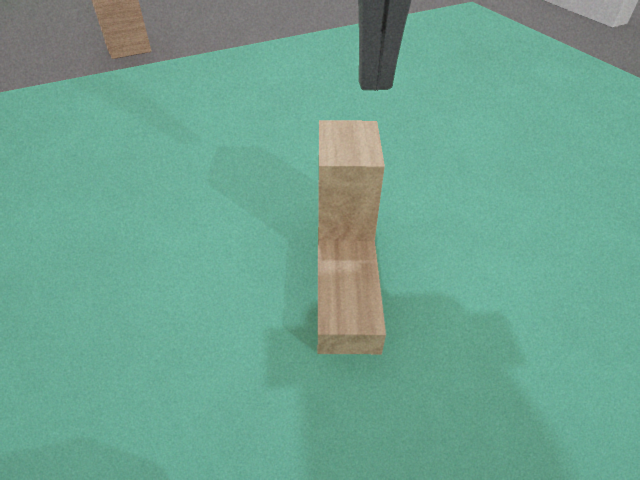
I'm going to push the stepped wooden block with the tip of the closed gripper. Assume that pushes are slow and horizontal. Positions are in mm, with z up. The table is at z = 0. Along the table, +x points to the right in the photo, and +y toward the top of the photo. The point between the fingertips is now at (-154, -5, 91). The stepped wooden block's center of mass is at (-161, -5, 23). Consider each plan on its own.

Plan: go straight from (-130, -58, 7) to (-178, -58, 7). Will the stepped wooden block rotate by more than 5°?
Yes

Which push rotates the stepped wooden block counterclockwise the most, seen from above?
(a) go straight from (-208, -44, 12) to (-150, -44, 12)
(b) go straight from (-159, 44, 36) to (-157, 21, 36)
(a)

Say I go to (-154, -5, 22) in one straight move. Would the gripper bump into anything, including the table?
Yes
